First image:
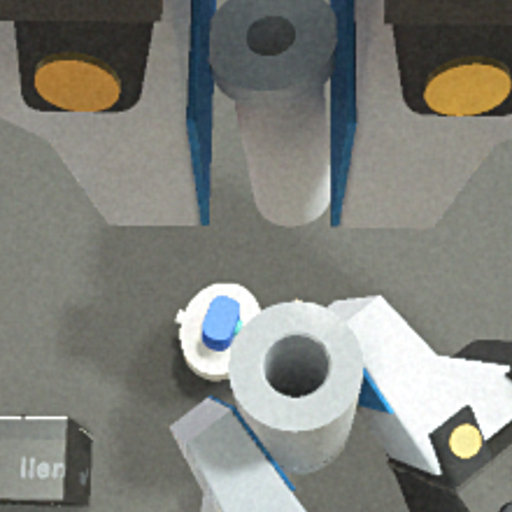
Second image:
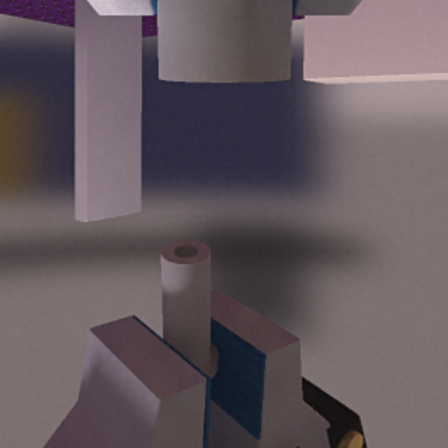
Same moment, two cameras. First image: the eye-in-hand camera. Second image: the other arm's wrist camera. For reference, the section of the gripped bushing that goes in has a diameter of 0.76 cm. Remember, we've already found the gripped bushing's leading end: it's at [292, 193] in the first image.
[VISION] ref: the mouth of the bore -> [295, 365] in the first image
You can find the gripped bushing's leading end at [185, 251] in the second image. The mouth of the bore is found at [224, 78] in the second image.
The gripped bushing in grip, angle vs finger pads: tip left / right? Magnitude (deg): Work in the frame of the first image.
Right, 6°
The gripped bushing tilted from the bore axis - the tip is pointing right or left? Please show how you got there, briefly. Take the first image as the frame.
Tip at [292, 193]
20 mm back along its center line: [271, 44]
If it were straight, that would be at [289, 67]
The difference has a component of 17.2 px left
At about 13.03 px/mm, that's 17.2 / 13.03 = 1.3 mm
Its rear end leans asin(1.3 / 20) = 4° that way, so its tip points right
=> Right
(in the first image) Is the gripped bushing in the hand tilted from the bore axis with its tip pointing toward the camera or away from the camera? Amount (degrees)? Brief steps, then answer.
Tip at [292, 193]
20 mm back along its center line: [271, 44]
If it were straight, that would be at [289, 67]
The difference has a component of 24.4 px away from the camera
At about 11.4 px/mm, that's 24.4 / 11.4 = 2.1 mm
Its rear end leans asin(2.1 / 20) = 6° that way, so its tip points toward the camera
=> Toward, 6°
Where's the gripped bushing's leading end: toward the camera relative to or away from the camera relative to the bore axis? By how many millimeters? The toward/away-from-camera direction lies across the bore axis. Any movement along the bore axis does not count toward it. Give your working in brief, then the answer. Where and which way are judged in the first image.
The first image: tip at [292, 193], bore at [295, 365]
The second image: tip at [185, 251], bore at [224, 78]
Let g be the gap along the axis, d the offset away from the first image's camera, and s the offset to the right in the first image
s ≈ 0.2 mm
In the first image it looks 16.9 mm out along the axis: 0.29 g + 0.96 d = 16.9
In the second image it looks 26.2 mm out along the axis: 1.0 g - 0.05 d + 0.04 s = 26.2
Solving: g = 26.7 mm, d = 9.5 mm
=> Away, 9.5 mm
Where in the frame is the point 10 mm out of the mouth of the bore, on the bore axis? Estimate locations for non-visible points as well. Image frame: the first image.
[294, 339]
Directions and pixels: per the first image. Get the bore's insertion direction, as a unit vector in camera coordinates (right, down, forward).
[0.05, 0.23, 0.97]
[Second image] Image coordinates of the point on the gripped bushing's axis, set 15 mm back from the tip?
[186, 334]
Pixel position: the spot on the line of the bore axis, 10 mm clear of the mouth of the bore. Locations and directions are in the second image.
[224, 153]
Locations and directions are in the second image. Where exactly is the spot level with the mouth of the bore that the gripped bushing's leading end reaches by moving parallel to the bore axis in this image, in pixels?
[183, 74]
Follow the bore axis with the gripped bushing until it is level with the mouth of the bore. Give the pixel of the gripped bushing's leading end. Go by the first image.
[295, 293]
